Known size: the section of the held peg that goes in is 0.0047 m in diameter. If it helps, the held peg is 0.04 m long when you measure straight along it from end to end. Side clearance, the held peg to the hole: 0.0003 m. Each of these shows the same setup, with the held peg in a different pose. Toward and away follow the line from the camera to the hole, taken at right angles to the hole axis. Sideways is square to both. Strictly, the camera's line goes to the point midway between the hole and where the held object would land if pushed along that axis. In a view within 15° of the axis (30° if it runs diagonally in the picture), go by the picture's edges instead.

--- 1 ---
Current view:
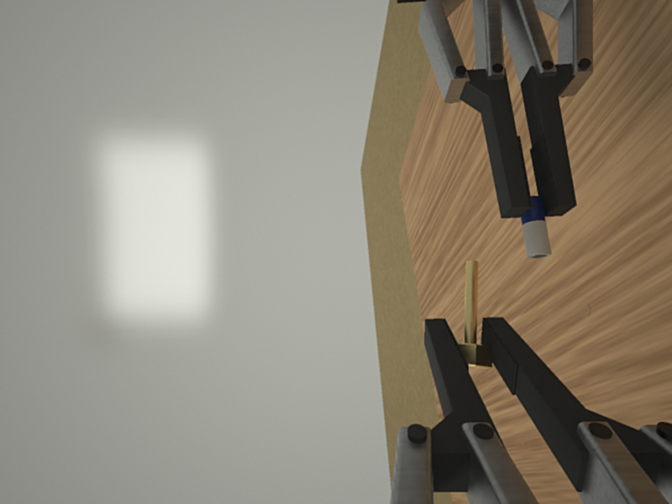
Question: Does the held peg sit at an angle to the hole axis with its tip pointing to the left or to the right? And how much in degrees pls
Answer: right, 7.7 degrees
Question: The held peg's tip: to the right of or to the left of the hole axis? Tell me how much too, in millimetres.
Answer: left, 24.2 mm
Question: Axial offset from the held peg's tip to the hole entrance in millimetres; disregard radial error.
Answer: 1.2 mm

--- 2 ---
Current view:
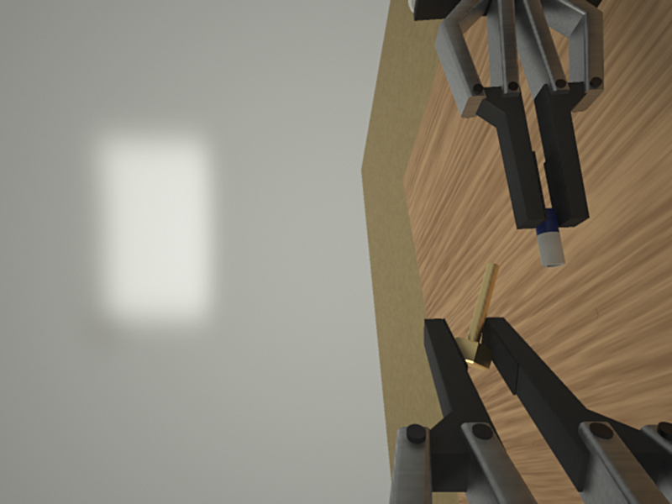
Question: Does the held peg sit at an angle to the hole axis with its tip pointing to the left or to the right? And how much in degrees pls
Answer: right, 19.2 degrees
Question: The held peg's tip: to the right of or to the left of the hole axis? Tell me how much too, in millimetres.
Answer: left, 21.6 mm
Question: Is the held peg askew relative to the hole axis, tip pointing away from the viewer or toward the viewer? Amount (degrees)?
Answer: away, 10.7 degrees
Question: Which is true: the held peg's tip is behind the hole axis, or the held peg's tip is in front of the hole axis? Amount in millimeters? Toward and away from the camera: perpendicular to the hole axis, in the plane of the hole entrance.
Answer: in front, 18.5 mm
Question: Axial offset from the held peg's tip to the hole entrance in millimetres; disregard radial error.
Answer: 1.0 mm
